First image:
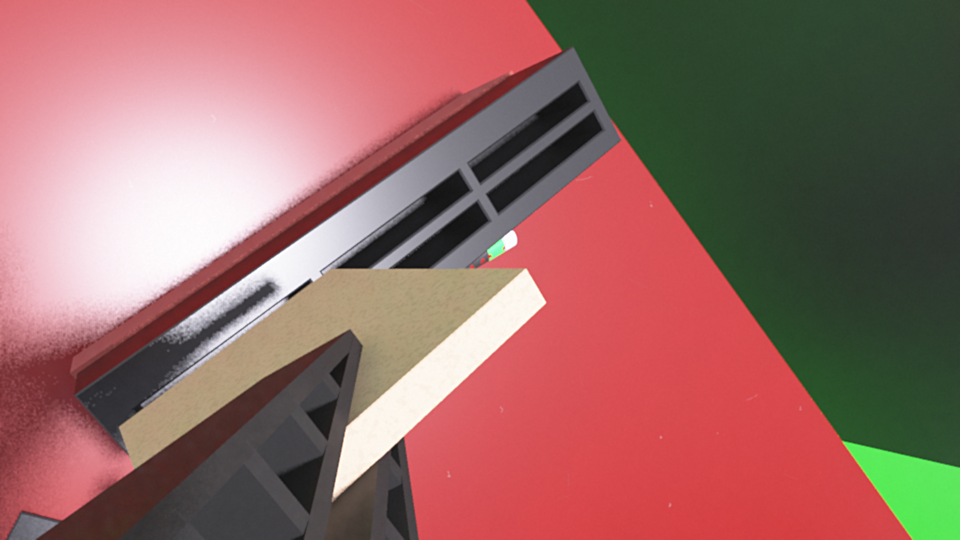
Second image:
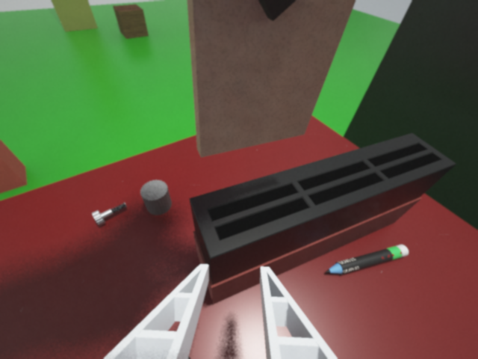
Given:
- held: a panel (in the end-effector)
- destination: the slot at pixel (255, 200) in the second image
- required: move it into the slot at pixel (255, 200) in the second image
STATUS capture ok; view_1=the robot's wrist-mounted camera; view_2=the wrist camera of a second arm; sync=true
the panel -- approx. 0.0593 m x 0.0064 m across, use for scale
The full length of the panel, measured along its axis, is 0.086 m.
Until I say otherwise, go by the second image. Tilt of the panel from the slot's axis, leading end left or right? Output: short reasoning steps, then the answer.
Leading end at [254, 141]
50 mm back along its center line: [273, 31]
If it were straight, that would be at [269, 31]
The difference has a component of 4.5 px right
At about 2.82 px/mm, that's 4.5 / 2.82 = 1.6 mm
Its rear end leans asin(1.6 / 50) = 2° that way, so its leading end points left
Final answer: Left

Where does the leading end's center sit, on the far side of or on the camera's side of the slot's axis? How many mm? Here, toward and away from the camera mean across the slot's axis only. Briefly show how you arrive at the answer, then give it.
Leading end at [254, 141], slot at [255, 200]
Gap along the axis ≈ 43.1 mm
Pushed straight in, it lands at [247, 192]
Its miss has a component of 6.4 px away from the camera
Scale that way ≈ 1.21 px/mm
Offset = 6.4 / 1.21 = 5.3 mm
Final answer: Far side, 5.3 mm

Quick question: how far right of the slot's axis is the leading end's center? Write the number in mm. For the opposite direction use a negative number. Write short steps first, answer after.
Leading end at [254, 141], slot at [255, 200]
Gap along the axis ≈ 43.1 mm
Pushed straight in, it lands at [247, 192]
Its miss has a component of 9.5 px left
Scale that way ≈ 1.53 px/mm
Offset = 9.5 / 1.53 = 6.2 mm
Final answer: -6.2

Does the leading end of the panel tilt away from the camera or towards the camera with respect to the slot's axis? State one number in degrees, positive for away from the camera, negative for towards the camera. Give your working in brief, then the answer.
Leading end at [254, 141]
50 mm back along its center line: [273, 31]
If it were straight, that would be at [269, 31]
The difference has a component of 0.1 px towards the camera
At about 0.89 px/mm, that's 0.1 / 0.89 = 0.1 mm
Its rear end leans asin(0.1 / 50) = 0° that way
Final answer: 0

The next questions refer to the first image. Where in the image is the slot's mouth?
[236, 352]

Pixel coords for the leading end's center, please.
[240, 352]

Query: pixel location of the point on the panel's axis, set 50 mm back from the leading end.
[304, 381]

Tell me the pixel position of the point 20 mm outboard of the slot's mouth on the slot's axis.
[249, 359]

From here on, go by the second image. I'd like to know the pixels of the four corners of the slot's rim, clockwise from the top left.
[208, 209], [292, 182], [298, 191], [212, 220]

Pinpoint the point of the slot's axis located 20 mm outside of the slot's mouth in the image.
[259, 179]

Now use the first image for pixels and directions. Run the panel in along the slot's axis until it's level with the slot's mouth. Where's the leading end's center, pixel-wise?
[212, 336]

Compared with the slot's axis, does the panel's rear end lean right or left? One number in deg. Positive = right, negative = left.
+2

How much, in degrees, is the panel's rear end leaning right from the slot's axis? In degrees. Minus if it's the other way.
+2
